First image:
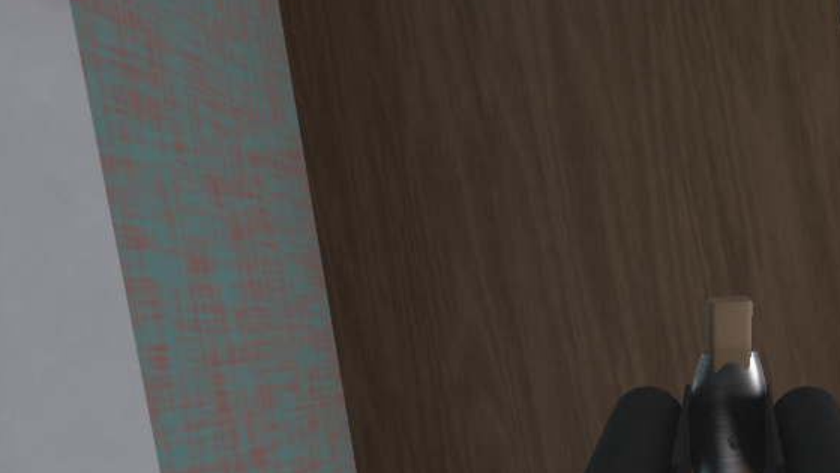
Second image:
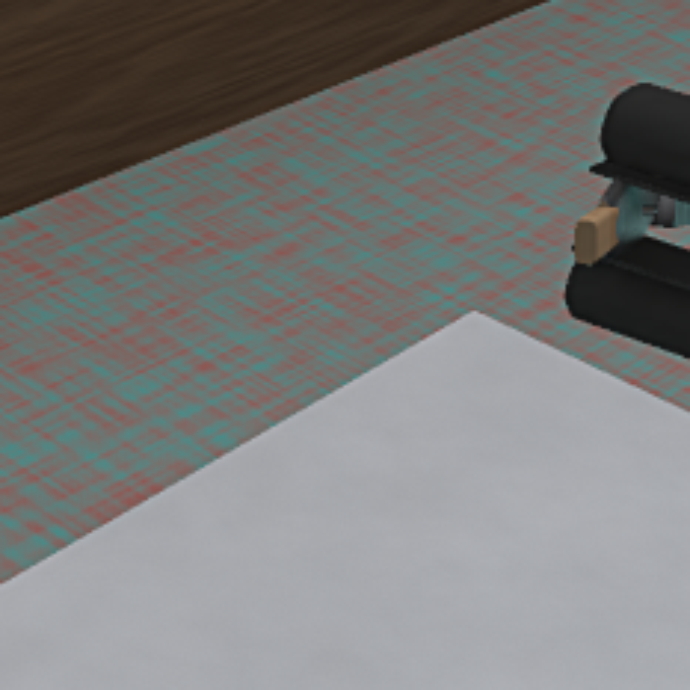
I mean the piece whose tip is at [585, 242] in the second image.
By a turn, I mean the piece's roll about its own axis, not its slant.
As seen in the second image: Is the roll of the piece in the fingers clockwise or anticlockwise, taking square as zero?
anticlockwise
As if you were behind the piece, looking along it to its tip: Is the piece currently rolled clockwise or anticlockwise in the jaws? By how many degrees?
11 degrees clockwise
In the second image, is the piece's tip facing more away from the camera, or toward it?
toward
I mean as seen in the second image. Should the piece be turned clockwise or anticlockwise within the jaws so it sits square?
clockwise
